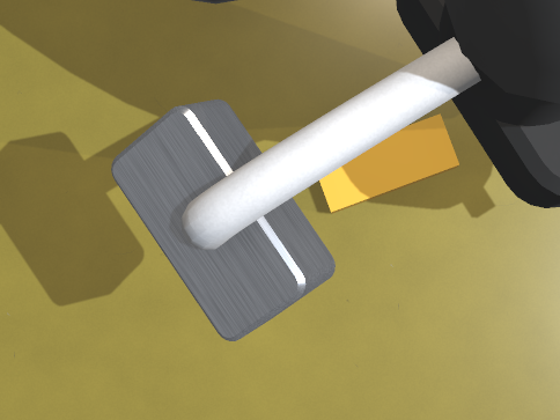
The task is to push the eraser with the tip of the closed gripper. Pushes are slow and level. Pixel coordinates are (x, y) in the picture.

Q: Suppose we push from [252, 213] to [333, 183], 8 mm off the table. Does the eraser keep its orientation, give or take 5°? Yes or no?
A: Yes

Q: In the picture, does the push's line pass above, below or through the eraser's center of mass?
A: Through it

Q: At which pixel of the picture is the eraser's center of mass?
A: [385, 164]
